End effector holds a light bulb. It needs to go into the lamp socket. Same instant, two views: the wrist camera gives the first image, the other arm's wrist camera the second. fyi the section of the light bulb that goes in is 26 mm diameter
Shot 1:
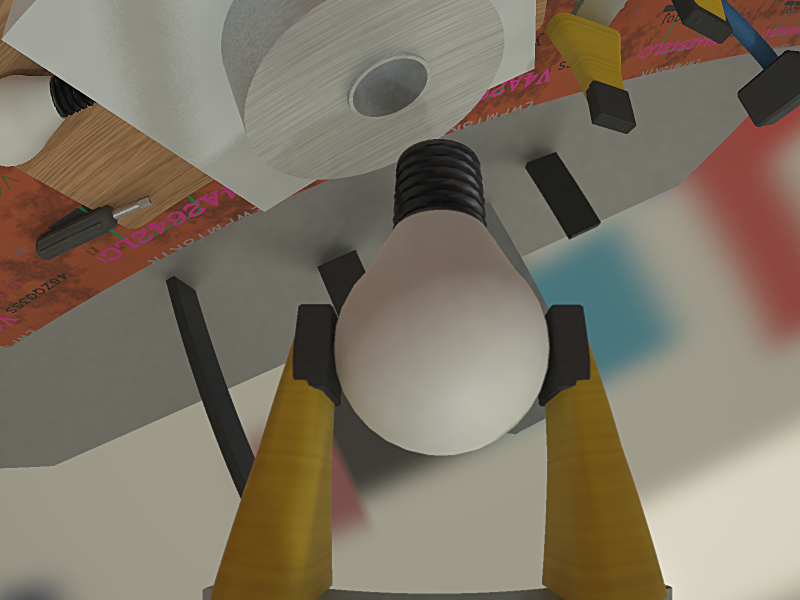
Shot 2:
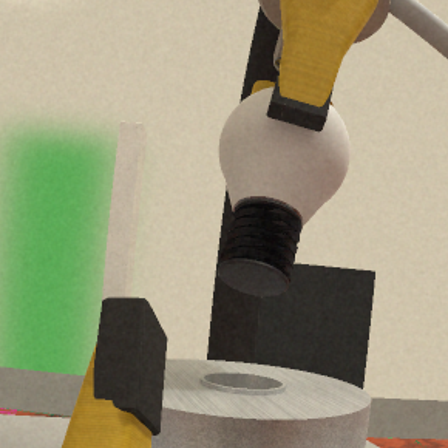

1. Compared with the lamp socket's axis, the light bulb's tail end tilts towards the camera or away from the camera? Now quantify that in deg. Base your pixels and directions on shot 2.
27° away
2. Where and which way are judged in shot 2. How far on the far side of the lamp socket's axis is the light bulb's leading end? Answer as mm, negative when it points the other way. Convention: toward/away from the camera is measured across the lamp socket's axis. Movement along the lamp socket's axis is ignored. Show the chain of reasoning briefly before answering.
Shot 2: leading end at [252, 280], lamp socket at [243, 380]
Shot 1: leading end at [438, 166], lamp socket at [390, 89]
Let g be the gap along the axis, d the offset away from shot 2's camera, and s the offset to the right in shot 2
s ≈ 0.0 mm
In shot 2 it looks 34.0 mm out along the axis: 0.98 g + 0.19 d = 34.0
In shot 1 it looks 0.1 mm across the axis (right is positive): -0.92 d + 0.4 s = 0.1
Solving: g = 34.7 mm, d = -0.1 mm
Final answer: -0.1
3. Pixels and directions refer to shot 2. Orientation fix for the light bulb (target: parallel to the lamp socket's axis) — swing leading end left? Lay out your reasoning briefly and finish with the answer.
Leading end at [252, 280]
50 mm back along its center line: [281, 165]
If it were straight, that would be at [266, 136]
The difference has a component of 18.6 px right
At about 2.76 px/mm, that's 18.6 / 2.76 = 6.7 mm
Its tail end leans asin(6.7 / 50) = 8° that way, so its leading end points left
Final answer: No
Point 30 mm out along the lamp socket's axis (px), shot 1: [430, 155]
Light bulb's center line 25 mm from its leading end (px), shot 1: [439, 235]
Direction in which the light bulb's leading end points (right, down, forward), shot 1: [0.02, -0.91, 0.42]
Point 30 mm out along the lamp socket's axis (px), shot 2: [251, 294]
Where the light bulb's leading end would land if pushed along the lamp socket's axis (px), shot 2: [243, 380]
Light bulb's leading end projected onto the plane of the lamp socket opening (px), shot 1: [391, 89]
